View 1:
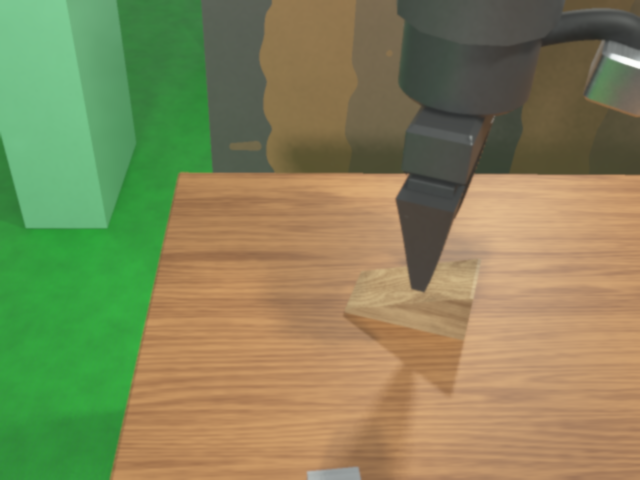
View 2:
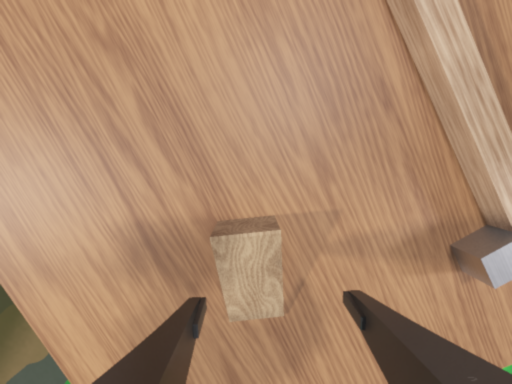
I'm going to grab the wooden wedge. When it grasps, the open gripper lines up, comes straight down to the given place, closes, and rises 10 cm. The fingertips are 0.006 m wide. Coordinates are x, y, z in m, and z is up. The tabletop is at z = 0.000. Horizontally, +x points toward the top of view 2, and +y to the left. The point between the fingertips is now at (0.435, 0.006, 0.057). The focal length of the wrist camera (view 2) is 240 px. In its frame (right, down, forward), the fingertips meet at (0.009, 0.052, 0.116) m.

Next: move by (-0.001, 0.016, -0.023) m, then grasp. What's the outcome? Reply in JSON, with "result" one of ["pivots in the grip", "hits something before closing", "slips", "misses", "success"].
{"result": "misses"}

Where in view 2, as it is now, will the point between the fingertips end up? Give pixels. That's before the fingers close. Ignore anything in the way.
(243, 278)
